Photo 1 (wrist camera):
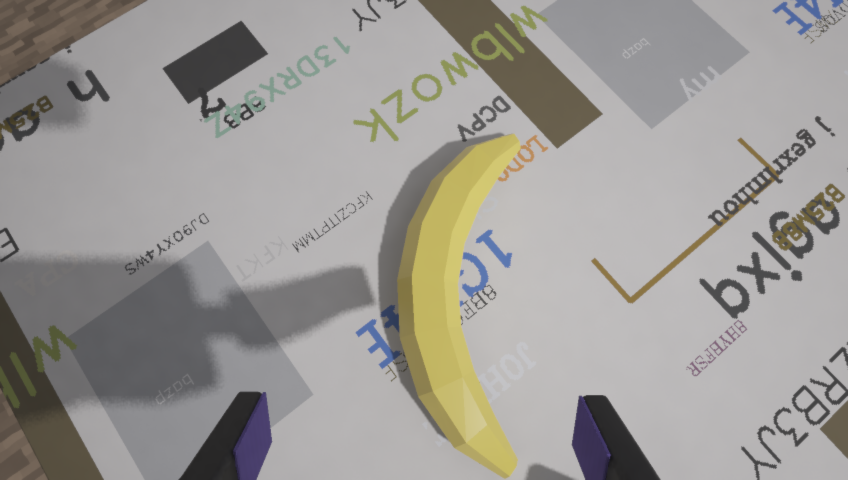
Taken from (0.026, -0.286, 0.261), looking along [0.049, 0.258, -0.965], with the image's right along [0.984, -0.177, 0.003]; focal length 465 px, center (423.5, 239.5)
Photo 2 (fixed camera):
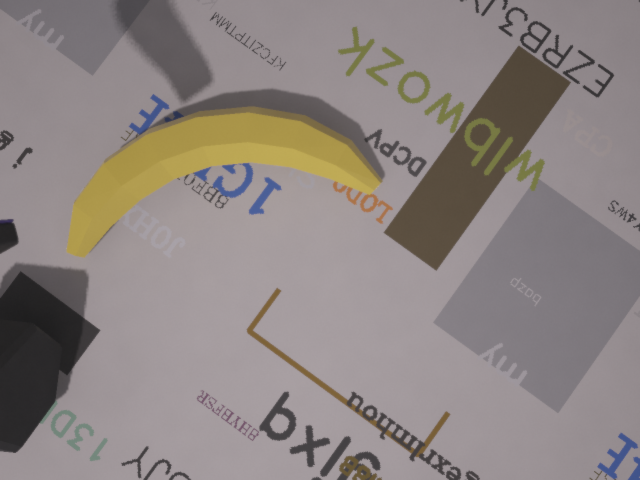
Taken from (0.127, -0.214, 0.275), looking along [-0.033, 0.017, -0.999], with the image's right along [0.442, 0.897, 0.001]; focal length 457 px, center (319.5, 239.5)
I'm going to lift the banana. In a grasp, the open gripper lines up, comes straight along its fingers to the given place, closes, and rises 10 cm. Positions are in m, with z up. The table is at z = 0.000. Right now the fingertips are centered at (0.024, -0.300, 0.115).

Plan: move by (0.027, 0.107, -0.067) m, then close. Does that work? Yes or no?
No
